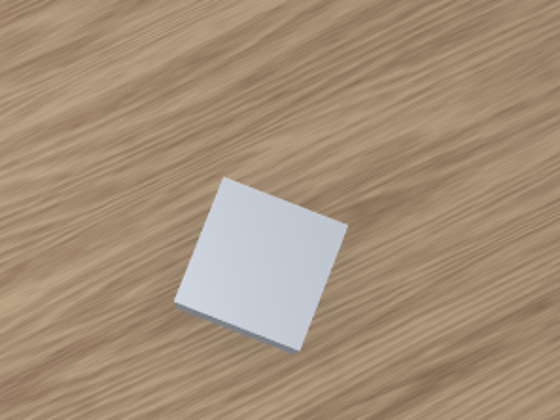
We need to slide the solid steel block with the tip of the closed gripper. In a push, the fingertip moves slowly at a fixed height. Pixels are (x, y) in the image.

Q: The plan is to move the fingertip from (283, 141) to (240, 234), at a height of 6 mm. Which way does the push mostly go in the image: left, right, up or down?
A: down

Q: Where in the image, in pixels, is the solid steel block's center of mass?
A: (259, 267)

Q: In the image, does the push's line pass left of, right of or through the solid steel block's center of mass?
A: Left of it

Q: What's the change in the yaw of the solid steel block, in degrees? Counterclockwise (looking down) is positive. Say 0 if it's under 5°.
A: 27
